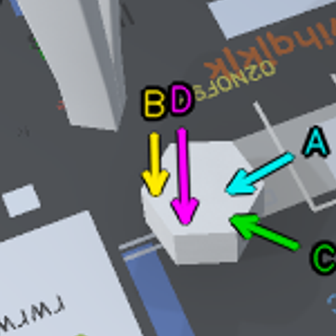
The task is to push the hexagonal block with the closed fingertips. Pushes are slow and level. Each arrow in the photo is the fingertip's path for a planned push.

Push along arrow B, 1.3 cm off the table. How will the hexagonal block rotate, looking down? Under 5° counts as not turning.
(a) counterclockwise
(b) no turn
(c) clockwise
a
